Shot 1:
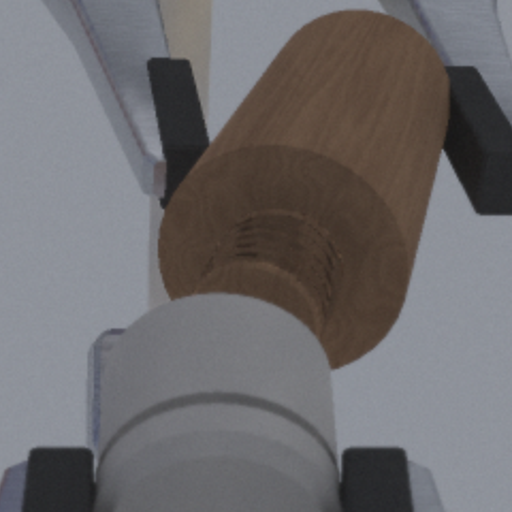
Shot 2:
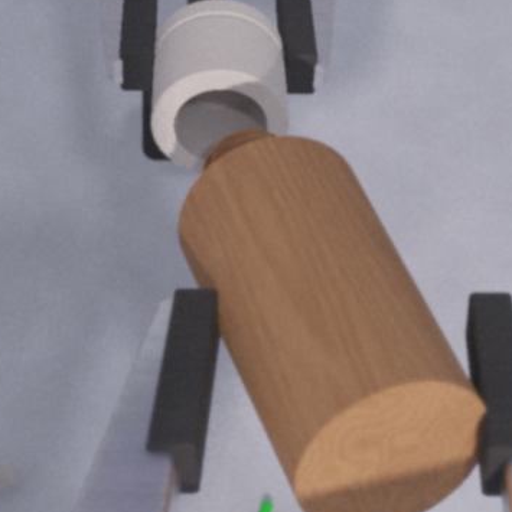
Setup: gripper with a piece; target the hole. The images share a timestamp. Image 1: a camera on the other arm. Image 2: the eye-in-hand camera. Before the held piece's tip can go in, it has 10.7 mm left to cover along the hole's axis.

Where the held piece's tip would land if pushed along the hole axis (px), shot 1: (254, 384)
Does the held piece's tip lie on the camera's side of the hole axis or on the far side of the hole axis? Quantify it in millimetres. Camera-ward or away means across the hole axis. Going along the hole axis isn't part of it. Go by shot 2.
Far side, 0.1 mm
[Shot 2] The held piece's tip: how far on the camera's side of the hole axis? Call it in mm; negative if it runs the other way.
-0.1
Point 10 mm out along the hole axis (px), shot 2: (221, 163)
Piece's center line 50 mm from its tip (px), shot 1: (333, 153)
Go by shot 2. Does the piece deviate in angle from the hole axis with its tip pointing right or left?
Left
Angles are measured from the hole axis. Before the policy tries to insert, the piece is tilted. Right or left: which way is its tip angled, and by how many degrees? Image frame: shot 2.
Left, 14 degrees
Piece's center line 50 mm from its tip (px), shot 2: (340, 353)
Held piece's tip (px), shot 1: (252, 324)
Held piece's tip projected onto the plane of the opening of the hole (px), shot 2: (243, 126)
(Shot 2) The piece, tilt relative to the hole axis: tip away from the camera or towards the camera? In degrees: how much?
Away, 7 deg
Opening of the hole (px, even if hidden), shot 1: (217, 383)
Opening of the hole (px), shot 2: (220, 126)
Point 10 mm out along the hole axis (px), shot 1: (217, 327)
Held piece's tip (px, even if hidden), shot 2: (244, 165)
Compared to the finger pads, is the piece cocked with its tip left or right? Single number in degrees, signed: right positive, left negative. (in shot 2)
-20
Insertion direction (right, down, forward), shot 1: [0.00, 0.62, -0.79]
